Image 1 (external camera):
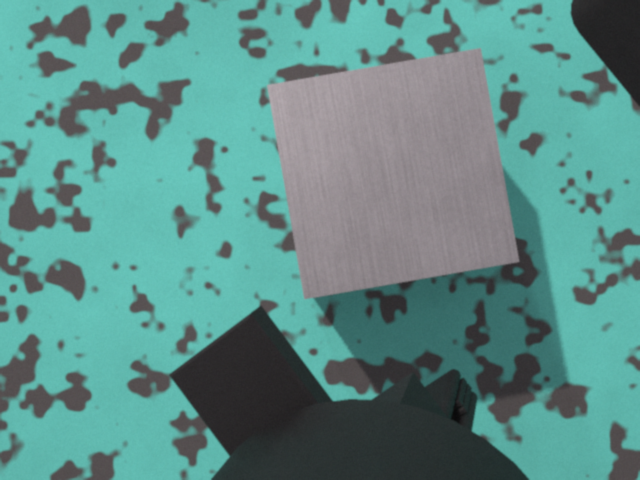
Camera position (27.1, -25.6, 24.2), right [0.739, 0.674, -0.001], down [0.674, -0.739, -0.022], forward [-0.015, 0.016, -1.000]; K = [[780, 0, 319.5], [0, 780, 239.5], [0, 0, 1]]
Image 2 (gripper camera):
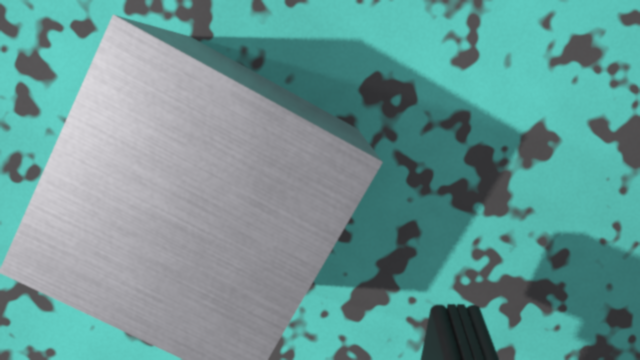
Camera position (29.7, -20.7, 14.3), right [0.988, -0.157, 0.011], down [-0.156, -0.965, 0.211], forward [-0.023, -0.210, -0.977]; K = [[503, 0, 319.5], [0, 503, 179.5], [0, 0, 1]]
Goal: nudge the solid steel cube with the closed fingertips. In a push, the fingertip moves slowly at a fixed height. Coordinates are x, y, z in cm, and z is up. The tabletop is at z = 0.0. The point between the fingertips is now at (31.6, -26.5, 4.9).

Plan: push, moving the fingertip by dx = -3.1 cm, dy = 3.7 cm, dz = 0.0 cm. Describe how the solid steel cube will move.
It slides, and turns counterclockwise by about 25° (seen from above).
